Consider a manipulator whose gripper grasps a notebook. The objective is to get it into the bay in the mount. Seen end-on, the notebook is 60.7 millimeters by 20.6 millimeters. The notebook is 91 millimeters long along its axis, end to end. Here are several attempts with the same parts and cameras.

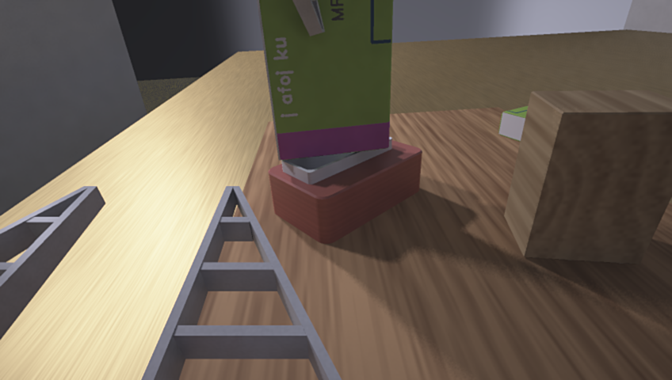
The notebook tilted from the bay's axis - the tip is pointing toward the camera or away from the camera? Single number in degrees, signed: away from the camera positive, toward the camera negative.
0
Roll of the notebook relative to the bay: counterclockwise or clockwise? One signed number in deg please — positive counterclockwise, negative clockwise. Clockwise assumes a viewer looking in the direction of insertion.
-33
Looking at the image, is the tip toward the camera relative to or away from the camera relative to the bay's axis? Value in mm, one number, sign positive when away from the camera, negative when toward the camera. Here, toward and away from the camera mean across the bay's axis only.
-3
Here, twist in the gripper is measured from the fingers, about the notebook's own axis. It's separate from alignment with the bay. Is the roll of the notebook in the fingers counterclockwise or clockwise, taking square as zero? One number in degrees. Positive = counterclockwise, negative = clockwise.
24
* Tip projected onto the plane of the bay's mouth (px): (332, 150)
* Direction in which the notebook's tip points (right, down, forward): [0.05, 0.88, 0.48]
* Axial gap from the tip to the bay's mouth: 2 mm

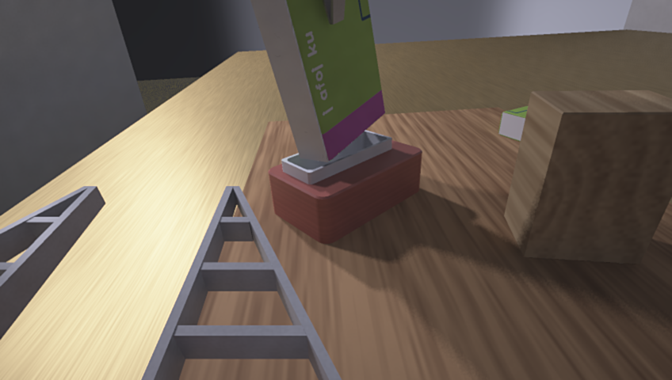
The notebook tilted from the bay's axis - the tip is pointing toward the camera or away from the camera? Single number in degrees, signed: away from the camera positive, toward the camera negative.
5
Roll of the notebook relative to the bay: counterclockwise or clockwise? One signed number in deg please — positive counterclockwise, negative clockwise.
11
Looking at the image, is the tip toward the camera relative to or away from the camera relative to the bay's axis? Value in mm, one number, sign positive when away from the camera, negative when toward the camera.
3
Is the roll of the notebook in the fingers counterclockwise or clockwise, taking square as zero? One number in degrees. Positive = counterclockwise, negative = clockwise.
22
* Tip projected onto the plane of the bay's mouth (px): (346, 146)
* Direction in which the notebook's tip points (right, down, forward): [0.22, 0.82, 0.53]
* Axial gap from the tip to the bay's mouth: 8 mm

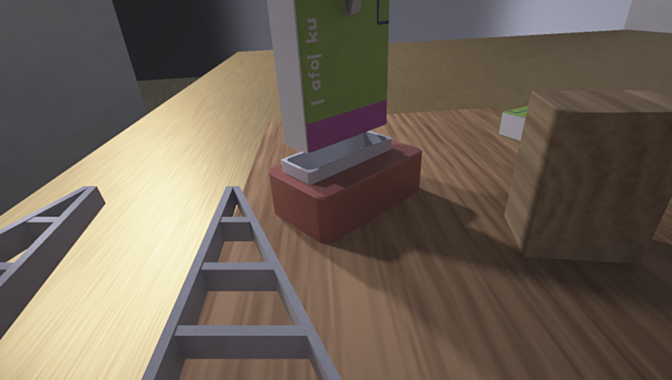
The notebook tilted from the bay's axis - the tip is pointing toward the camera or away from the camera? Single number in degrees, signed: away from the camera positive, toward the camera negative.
0
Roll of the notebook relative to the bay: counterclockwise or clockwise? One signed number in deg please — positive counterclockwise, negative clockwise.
0
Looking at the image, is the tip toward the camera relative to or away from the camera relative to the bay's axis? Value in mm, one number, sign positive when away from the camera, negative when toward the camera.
0
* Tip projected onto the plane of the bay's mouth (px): (339, 148)
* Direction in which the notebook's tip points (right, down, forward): [0.05, 0.88, 0.48]
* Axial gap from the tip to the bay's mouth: 9 mm

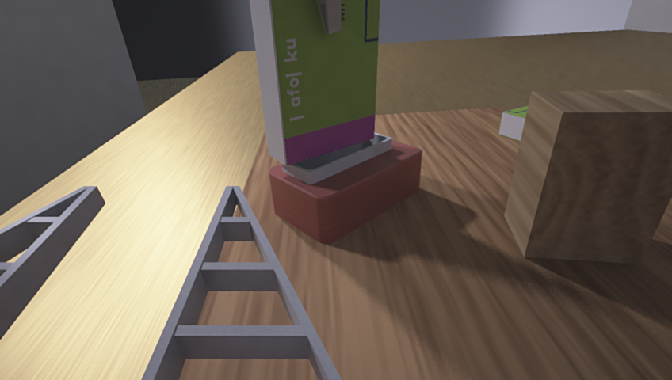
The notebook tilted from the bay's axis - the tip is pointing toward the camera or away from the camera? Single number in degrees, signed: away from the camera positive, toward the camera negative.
2
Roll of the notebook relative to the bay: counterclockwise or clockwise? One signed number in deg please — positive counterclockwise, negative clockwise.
-6
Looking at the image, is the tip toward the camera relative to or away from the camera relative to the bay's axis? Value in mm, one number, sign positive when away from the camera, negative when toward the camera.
0
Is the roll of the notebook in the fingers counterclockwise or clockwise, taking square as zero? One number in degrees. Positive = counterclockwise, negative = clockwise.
11
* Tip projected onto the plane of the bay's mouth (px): (324, 148)
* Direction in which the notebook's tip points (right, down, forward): [0.02, 0.86, 0.51]
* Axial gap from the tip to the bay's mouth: 2 mm

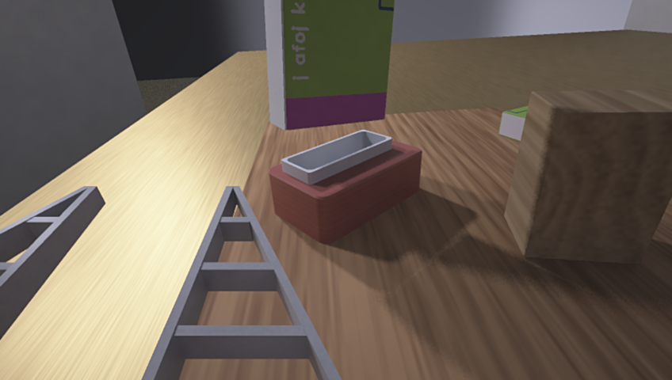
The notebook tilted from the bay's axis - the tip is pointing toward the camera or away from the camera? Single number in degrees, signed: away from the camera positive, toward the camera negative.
-5
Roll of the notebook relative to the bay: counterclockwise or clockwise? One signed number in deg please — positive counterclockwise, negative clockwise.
-11
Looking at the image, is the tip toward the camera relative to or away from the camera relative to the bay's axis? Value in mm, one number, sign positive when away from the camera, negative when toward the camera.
-4
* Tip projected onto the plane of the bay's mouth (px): (332, 151)
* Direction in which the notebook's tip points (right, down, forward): [-0.03, 0.92, 0.40]
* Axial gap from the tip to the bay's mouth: 18 mm
